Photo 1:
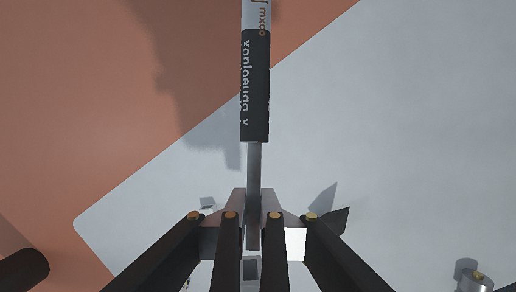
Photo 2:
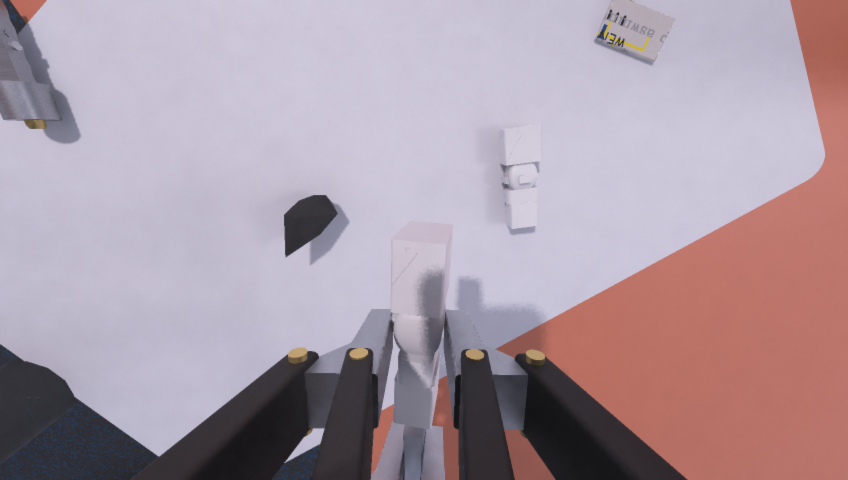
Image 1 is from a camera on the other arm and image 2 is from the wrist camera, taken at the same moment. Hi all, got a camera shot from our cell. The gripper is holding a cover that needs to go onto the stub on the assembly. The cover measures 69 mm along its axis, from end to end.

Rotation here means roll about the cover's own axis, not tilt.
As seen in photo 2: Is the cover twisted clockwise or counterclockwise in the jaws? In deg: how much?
clockwise, 10°
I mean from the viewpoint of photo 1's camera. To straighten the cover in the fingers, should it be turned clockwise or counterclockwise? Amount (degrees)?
clockwise, 10°
